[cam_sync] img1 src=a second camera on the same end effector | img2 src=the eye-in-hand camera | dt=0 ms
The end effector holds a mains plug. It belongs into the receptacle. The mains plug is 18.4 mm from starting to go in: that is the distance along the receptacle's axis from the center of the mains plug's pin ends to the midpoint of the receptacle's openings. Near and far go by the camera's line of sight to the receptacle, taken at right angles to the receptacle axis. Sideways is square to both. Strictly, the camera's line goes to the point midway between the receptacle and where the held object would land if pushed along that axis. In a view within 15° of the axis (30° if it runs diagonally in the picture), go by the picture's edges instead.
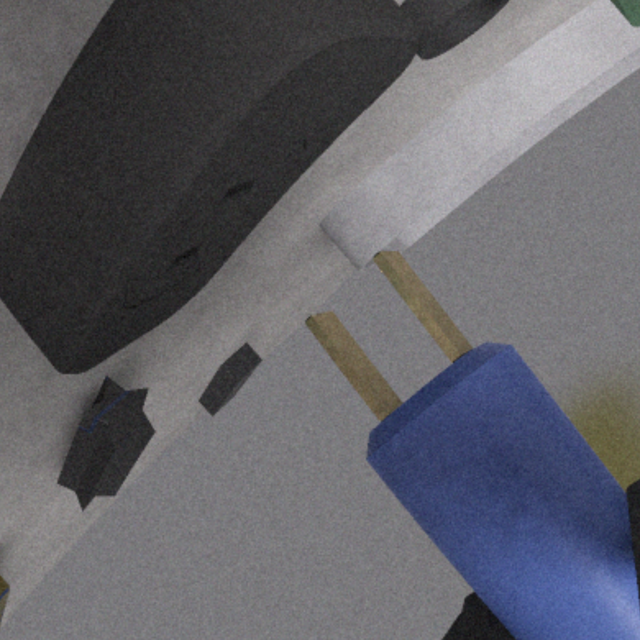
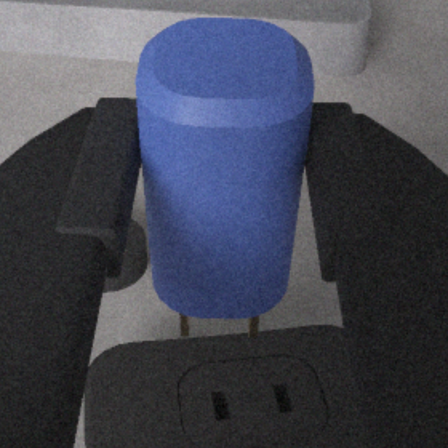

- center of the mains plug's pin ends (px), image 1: (349, 284)
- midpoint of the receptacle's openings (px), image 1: (213, 223)
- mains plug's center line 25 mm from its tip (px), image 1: (464, 433)
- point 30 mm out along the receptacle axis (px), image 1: (362, 392)
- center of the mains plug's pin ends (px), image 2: (219, 324)
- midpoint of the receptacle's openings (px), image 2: (252, 400)
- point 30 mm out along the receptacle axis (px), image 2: (258, 301)
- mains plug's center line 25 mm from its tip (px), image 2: (221, 244)
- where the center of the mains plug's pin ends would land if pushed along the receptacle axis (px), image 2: (218, 382)
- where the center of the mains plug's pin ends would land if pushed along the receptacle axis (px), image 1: (262, 183)
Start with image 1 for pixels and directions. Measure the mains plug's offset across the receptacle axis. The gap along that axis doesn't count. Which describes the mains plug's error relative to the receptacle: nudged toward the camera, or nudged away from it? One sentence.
It's nudged away from the camera.
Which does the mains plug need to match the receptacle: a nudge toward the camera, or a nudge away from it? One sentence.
It needs a nudge toward the camera.
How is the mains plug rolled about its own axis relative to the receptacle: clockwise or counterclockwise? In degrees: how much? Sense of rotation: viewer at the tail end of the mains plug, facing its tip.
8.6 degrees clockwise
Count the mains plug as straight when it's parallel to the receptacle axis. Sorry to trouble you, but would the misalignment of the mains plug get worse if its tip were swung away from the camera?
Yes
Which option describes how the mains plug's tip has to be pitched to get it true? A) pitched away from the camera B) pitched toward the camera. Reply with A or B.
B
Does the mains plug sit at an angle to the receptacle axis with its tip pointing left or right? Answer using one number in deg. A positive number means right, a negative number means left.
+4.2
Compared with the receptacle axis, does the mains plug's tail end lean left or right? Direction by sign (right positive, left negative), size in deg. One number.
-4.2
